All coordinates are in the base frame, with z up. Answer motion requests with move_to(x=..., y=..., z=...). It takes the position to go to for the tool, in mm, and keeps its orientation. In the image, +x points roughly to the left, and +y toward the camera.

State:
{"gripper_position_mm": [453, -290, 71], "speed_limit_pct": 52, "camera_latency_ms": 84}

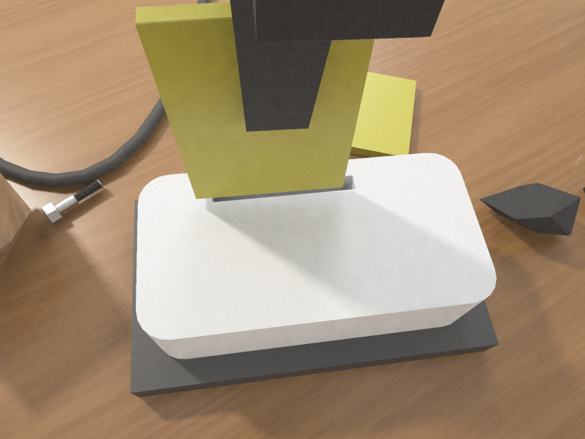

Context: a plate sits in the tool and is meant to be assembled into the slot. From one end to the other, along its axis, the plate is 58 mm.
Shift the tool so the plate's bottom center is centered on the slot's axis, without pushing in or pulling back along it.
move_to(x=449, y=-291, z=71)
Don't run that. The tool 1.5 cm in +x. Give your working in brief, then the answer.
Now at [453, -290, 71]
Move by [15, 0, 0]
x: 453 + 15 = 468
y: -290 + 0 = -290
z: 71 + 0 = 71
Answer: move_to(x=468, y=-290, z=71)
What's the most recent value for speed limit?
52%
